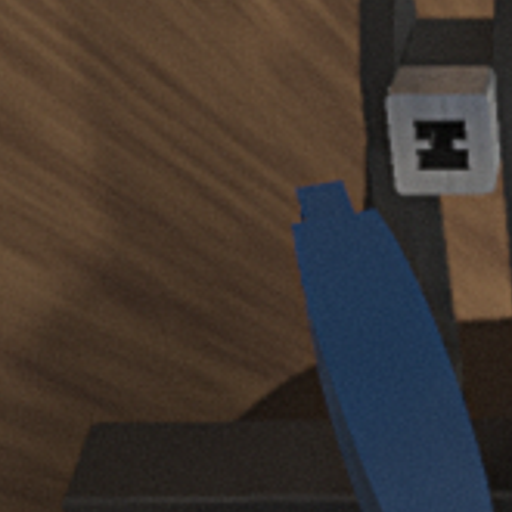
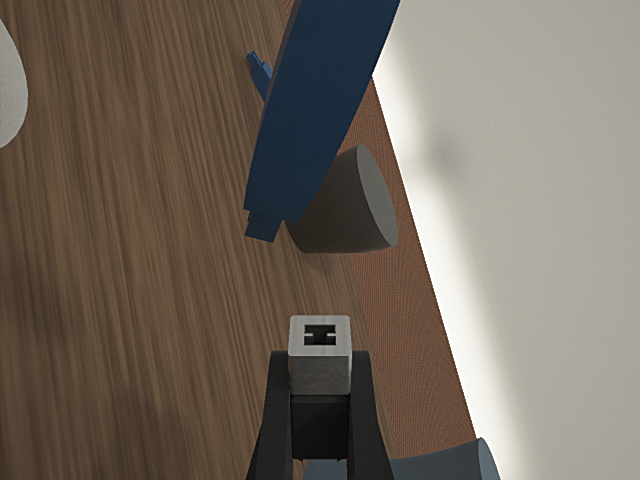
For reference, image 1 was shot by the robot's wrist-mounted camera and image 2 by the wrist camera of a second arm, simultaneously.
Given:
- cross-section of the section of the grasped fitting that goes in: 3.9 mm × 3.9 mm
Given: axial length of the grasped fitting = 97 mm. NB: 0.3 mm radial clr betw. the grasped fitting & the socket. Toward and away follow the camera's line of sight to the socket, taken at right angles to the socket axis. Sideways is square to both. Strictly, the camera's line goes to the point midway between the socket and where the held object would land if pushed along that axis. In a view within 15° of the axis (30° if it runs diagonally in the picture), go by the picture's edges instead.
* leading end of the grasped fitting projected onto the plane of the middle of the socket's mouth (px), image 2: x=266, y=327
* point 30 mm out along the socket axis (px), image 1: x=403, y=288

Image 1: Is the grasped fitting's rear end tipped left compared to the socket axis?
no

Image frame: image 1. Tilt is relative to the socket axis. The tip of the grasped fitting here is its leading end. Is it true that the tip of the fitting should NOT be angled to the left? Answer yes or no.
yes
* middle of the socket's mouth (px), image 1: x=441, y=144
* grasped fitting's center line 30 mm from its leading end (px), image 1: x=412, y=461
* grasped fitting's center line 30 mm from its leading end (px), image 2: x=335, y=25

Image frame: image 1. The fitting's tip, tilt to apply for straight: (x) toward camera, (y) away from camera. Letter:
y

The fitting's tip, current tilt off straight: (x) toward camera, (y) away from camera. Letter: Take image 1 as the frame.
x
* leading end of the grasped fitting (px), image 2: x=260, y=229
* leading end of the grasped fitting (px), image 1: x=321, y=202
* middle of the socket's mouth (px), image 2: x=319, y=334
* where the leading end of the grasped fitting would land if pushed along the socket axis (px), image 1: x=350, y=128

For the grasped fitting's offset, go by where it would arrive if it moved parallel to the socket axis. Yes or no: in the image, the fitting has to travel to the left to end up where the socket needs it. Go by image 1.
No

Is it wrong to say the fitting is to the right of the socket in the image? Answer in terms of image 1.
Yes

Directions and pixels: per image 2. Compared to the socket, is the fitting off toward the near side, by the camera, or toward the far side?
Toward the far side, 2.1 mm.
